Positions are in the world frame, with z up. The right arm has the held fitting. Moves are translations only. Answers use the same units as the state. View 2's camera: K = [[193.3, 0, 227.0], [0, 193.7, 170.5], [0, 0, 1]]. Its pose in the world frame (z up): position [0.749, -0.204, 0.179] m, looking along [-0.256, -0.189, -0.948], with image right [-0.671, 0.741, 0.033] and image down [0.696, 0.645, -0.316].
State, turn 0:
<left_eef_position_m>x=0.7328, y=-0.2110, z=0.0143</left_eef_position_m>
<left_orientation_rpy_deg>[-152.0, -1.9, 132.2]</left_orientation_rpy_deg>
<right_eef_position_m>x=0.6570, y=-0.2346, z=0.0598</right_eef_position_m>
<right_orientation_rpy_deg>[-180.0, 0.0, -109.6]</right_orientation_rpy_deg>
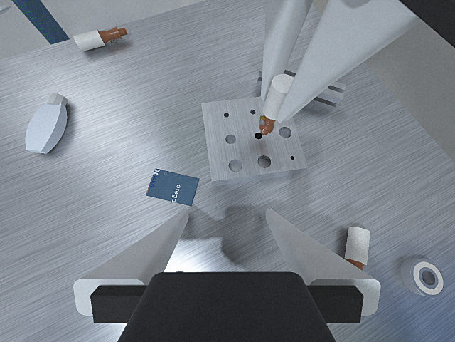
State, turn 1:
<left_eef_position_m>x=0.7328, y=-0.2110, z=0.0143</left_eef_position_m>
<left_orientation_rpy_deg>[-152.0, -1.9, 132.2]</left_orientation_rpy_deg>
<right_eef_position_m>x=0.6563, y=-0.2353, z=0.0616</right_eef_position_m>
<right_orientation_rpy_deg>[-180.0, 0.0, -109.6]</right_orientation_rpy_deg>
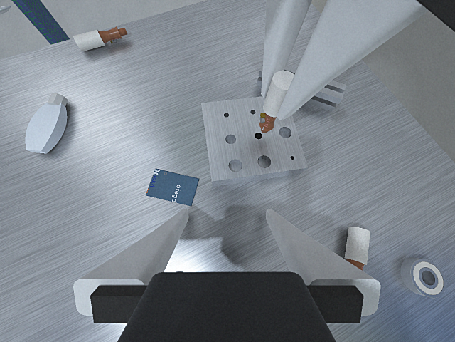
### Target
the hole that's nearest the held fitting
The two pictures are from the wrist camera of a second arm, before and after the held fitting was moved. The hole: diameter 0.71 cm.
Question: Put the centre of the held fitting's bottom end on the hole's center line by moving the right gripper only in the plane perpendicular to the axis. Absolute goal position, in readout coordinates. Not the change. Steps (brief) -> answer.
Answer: Now at x=0.6563, y=-0.2353, z=0.0616
Move by x=0.0018, y=-0.0028, z=0.0000
x: 0.6563 + 0.0018 = 0.6581
y: -0.2353 - 0.0028 = -0.2381
z: 0.0616 + 0.0000 = 0.0616
Answer: x=0.6581, y=-0.2381, z=0.0616
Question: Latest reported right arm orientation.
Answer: [-180.0, 0.0, -109.6]
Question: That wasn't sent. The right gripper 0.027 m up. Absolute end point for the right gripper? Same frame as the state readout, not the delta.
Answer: x=0.6563, y=-0.2353, z=0.0886
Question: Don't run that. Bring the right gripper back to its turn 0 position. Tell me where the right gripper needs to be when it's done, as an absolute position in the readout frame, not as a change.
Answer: x=0.6570, y=-0.2346, z=0.0598
